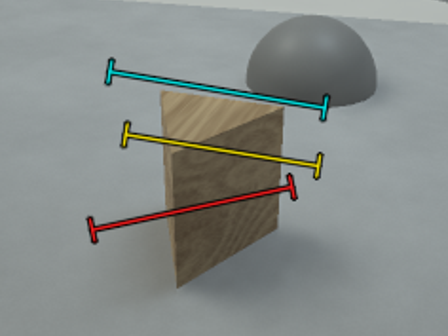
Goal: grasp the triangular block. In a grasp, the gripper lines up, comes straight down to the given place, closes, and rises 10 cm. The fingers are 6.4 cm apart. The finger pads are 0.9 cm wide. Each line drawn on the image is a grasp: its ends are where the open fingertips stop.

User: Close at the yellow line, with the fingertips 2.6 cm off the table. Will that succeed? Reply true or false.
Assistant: true
